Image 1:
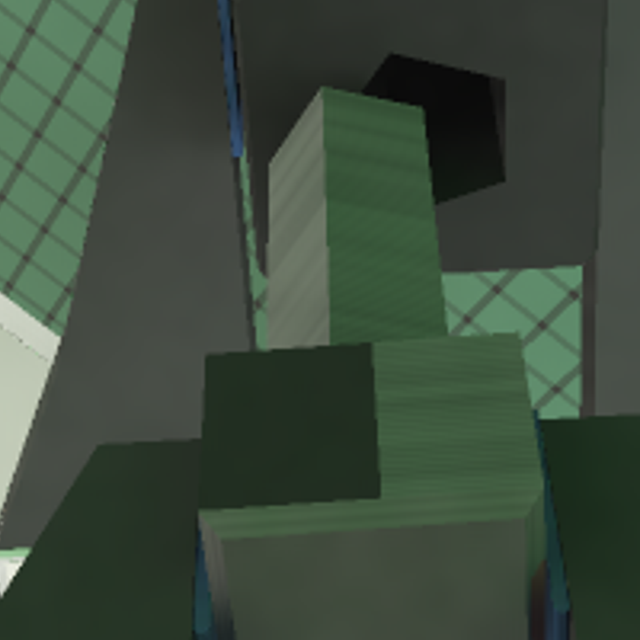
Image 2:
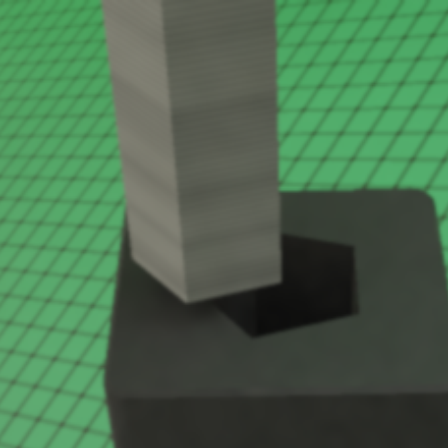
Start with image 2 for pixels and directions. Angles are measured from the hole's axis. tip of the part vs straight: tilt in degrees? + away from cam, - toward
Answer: -2°

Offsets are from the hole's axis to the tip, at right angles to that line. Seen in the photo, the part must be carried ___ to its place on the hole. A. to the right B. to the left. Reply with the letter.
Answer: A

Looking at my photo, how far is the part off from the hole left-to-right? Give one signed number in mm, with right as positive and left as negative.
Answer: -4.8 mm

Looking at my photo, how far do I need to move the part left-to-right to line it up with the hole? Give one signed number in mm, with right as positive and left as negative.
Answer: +4.8 mm
